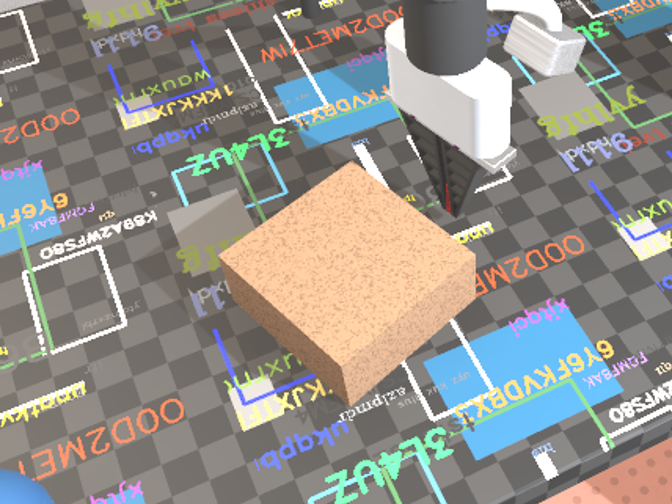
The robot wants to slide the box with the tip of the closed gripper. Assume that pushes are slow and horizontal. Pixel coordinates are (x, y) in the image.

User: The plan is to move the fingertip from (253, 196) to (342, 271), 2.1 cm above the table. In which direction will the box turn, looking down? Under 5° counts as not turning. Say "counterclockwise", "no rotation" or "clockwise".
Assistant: no rotation
